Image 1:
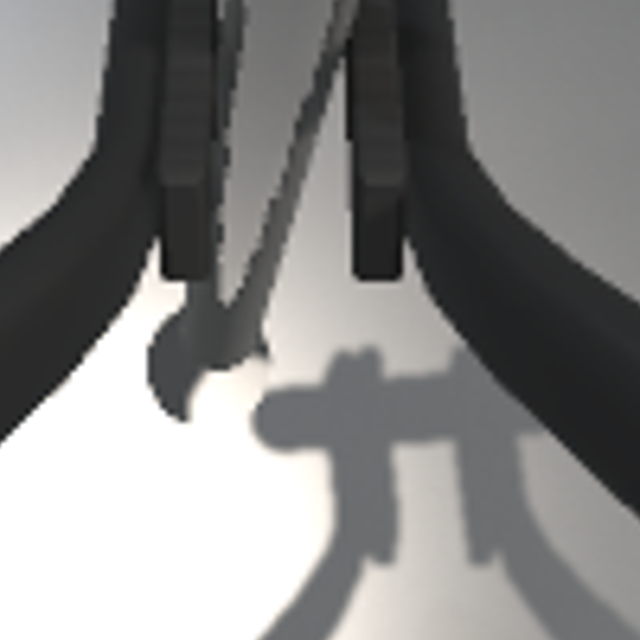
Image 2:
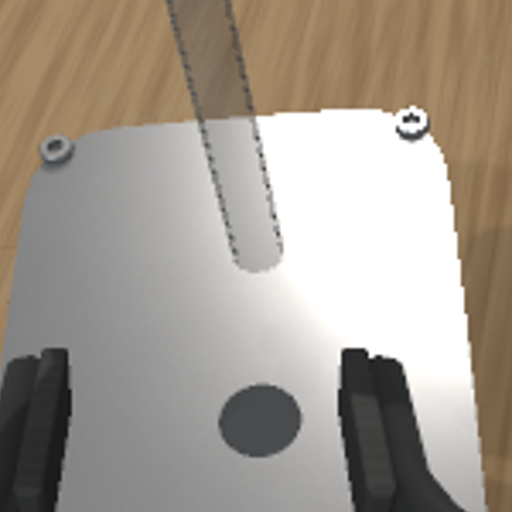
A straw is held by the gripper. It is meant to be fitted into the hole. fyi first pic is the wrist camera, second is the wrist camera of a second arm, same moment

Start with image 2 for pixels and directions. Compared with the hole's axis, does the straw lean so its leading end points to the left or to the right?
Right
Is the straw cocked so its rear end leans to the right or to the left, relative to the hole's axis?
Left
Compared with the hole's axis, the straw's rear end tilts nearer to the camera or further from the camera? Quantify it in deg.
Further, 5°
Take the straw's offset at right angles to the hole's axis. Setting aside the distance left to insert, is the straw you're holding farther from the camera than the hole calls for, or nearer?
Farther
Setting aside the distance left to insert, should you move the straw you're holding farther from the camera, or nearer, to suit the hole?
Nearer
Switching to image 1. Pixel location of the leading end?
(219, 331)
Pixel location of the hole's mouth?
(208, 364)
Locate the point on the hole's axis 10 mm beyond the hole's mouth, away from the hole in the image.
(204, 349)
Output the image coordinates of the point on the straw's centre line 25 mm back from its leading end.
(236, 252)
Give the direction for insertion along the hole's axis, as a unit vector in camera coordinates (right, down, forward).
[0.00, 0.40, 0.92]
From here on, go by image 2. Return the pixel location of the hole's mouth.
(260, 420)
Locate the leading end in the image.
(258, 253)
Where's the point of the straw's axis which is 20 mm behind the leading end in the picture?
(232, 144)
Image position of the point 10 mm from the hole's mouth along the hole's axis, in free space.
(253, 389)
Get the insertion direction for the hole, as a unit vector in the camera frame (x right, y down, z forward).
[0.14, 0.56, 0.82]
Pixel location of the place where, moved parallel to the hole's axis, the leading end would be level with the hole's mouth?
(284, 407)
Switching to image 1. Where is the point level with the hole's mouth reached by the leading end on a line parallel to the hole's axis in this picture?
(231, 400)
